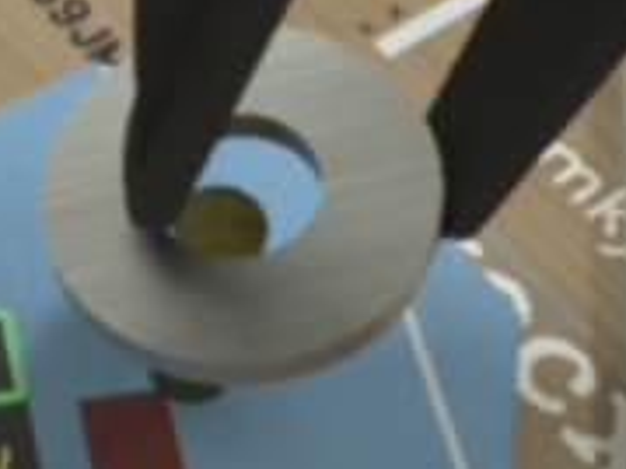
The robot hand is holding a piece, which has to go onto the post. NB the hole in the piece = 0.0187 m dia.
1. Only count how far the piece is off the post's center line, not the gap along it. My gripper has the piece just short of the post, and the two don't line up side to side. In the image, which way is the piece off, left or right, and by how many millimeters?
Right, 1.5 mm

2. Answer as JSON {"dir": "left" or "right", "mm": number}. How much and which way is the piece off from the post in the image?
{"dir": "right", "mm": 1.5}

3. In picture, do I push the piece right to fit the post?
No

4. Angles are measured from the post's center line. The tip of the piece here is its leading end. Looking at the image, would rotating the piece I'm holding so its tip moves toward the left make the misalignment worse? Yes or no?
No

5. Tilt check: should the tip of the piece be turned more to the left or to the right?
left

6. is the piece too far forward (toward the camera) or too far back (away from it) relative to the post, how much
too far forward, 3.0 mm
